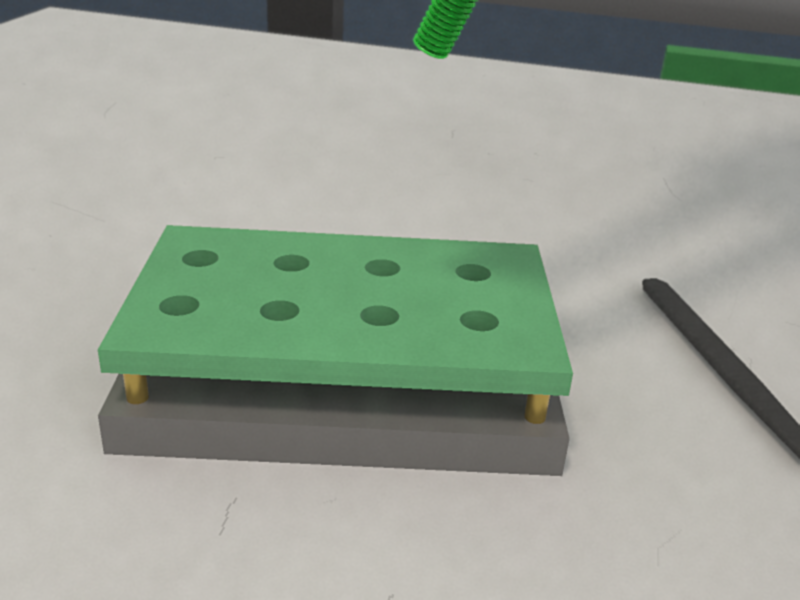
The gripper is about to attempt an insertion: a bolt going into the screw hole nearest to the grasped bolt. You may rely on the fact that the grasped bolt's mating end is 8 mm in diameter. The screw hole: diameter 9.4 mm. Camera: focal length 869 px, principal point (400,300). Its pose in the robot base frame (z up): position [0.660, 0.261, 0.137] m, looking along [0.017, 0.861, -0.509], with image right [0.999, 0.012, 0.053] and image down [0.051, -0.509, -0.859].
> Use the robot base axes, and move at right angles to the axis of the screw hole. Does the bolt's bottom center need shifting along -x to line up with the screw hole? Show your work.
Move right ≈ -7.5 mm, along [1.00, -0.02, 0.00]
Move farther from the camera ≈ -0.7 mm, along [0.02, 1.00, 0.00]
x: -7.5 × 1.0 + -0.7 × 0.02 = -7.5 mm
Answer: yes

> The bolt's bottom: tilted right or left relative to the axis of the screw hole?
left

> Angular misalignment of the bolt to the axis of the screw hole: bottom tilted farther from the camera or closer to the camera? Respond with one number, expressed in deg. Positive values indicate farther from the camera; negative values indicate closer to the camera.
+10

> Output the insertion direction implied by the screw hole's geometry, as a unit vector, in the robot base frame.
[0.00, 0.00, -1.00]

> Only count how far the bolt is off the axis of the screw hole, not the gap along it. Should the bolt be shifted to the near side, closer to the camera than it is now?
Yes

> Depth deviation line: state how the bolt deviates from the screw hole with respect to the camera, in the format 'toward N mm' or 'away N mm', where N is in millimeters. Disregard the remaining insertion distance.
away 0.7 mm
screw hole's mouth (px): (379,315)
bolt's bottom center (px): (430,48)
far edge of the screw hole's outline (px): (380,305)
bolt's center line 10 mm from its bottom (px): (452,4)
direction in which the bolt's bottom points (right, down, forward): [-0.42, 0.68, 0.60]
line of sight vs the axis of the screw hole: 58 deg

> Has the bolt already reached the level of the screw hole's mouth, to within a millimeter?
no
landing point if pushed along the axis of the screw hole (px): (411,315)
